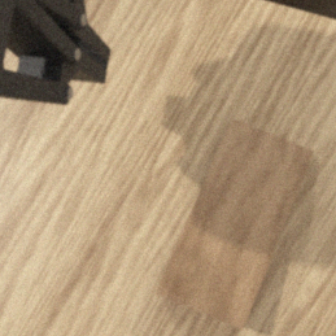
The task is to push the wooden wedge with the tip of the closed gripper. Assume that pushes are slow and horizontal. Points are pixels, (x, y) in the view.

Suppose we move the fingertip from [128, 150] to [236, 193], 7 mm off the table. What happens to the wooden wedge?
It slides, and turns clockwise by about 30° (seen from above).
